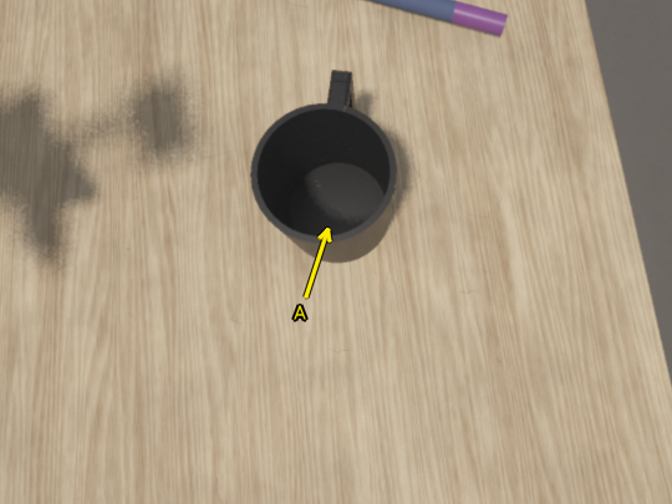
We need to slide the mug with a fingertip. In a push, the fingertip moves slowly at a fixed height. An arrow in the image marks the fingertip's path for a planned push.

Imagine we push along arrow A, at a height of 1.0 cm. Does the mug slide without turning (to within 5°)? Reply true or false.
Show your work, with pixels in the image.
The push goes from (306, 296) to (327, 229).
In the image, it goes mostly up.
The center of mass is at (334, 187). Projected to the push's height, it's at (338, 199).
The push's line passes through the center of mass.
Pushing up, through the center of mass, slides it with almost no turn.
Answer: true
